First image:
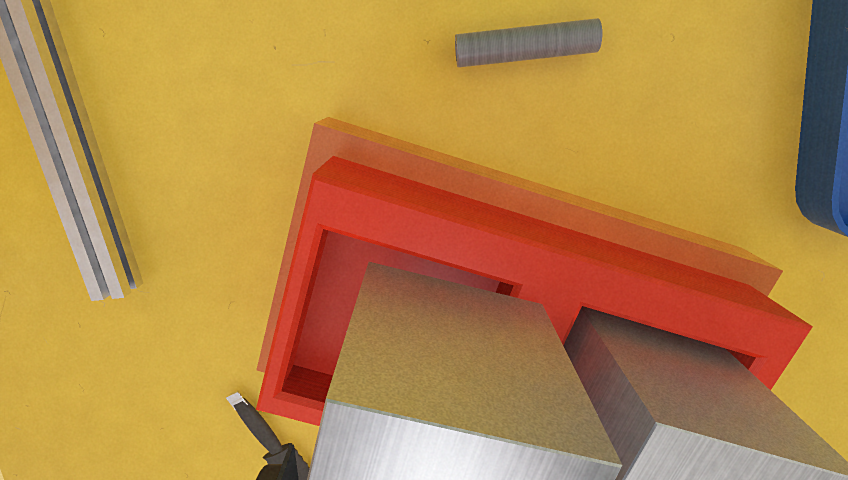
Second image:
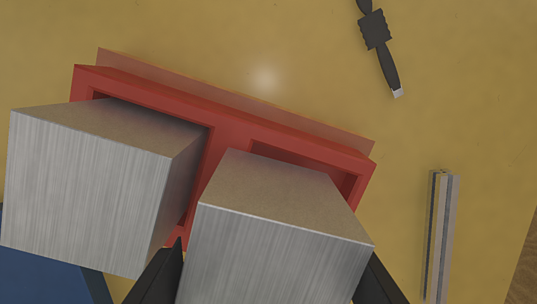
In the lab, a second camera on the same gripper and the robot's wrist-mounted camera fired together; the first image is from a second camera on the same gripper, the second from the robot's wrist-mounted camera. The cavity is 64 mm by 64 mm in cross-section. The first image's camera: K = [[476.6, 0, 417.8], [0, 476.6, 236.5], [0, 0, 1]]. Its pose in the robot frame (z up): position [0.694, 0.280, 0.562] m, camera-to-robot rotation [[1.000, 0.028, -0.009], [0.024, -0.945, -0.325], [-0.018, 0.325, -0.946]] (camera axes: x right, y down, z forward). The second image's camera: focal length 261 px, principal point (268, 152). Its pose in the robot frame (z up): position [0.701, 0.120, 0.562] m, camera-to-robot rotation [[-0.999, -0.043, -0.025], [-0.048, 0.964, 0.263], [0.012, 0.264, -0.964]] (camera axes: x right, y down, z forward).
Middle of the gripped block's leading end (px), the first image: (433, 357)
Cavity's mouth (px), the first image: (391, 344)
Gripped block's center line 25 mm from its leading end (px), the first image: (434, 406)
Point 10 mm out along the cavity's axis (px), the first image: (389, 360)
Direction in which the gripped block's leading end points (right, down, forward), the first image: [0.02, -0.32, 0.95]
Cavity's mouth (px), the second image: (288, 209)
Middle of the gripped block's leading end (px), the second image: (264, 205)
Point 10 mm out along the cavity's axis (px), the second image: (289, 218)
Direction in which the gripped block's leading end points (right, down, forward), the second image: [-0.01, -0.26, 0.96]
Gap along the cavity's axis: 2.4 mm
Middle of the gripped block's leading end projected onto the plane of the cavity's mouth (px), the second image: (264, 203)
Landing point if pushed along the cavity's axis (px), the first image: (433, 353)

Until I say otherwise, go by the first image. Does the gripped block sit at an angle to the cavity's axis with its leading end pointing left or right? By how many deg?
0°

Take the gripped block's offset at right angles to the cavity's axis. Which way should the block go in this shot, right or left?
It should go left.

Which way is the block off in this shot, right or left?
It's off to the right.

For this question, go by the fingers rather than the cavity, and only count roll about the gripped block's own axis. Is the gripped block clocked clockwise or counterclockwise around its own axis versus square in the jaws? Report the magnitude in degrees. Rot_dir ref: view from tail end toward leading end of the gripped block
16° clockwise

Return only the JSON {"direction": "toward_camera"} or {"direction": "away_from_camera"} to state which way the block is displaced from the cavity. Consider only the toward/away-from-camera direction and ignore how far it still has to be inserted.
{"direction": "away_from_camera"}

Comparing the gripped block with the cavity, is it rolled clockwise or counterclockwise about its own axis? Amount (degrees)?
3° counterclockwise

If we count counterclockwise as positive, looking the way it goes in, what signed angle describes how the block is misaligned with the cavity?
3°

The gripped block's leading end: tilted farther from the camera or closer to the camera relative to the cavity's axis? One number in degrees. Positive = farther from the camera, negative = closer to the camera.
0
